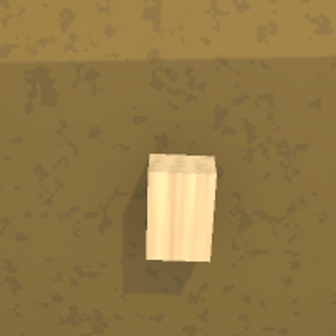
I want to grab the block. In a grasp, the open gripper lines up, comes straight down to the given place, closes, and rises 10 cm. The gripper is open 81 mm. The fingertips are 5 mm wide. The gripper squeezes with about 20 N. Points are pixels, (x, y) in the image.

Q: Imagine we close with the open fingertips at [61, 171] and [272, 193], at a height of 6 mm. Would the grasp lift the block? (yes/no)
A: yes
